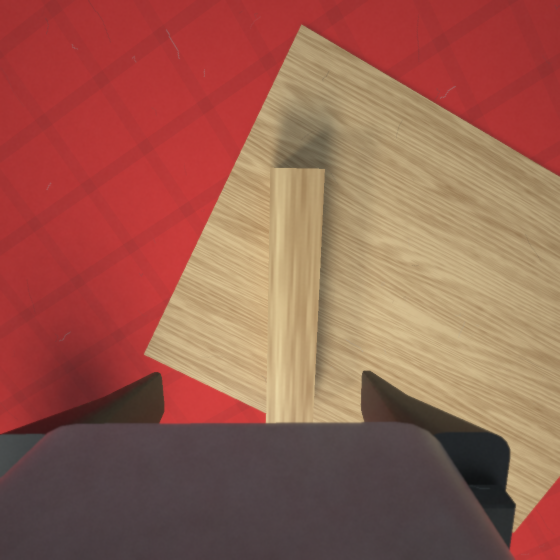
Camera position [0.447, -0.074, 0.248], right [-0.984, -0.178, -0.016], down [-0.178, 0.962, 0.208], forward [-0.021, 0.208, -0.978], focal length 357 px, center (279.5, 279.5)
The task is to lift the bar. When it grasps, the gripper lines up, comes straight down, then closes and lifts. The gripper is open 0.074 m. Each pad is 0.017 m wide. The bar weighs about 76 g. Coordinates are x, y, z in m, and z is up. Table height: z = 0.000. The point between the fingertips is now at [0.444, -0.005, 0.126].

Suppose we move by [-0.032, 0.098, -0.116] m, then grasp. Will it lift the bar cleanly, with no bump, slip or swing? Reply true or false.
false

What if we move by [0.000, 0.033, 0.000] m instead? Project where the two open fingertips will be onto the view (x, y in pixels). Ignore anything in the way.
[154, 466] and [342, 465]

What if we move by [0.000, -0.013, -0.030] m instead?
[189, 331] and [353, 330]

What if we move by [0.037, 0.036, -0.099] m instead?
[152, 353] and [262, 352]

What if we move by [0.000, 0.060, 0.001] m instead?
[146, 524] and [327, 524]
